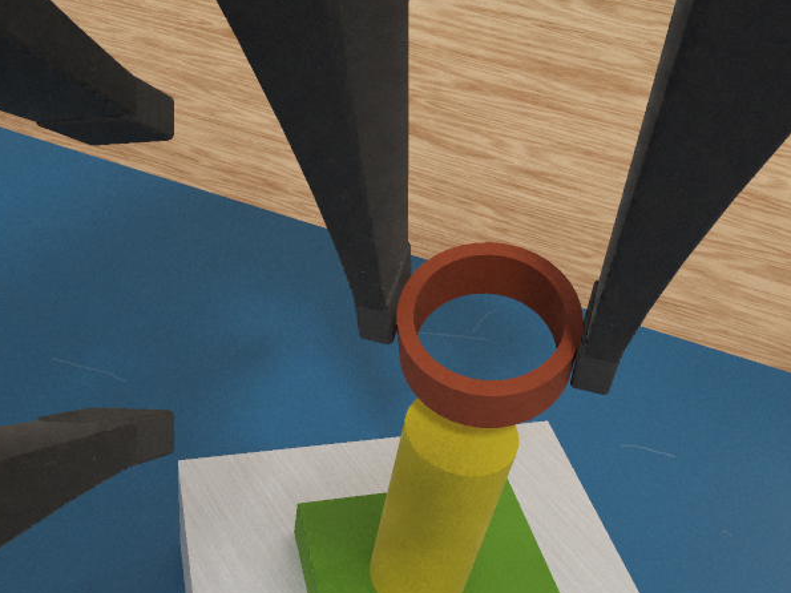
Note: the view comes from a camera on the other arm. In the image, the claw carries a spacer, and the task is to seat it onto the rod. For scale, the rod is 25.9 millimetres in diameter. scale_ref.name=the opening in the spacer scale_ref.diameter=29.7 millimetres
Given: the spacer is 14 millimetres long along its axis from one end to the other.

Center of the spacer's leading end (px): [484, 351]
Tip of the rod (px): [461, 430]
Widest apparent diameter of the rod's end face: 117 px
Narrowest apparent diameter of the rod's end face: 84 px
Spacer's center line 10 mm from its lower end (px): [487, 326]
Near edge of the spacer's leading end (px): [464, 425]
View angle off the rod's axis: 43 deg
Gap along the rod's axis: 20.5 mm
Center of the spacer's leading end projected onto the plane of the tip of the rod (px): [464, 415]
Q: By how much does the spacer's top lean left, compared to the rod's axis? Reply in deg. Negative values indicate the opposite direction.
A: 6
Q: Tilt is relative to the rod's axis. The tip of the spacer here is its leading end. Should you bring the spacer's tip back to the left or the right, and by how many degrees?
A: The left, 6°
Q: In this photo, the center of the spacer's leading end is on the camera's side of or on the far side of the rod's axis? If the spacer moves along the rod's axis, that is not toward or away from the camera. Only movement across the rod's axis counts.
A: Far side
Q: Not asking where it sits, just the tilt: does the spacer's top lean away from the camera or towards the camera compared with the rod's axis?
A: Towards
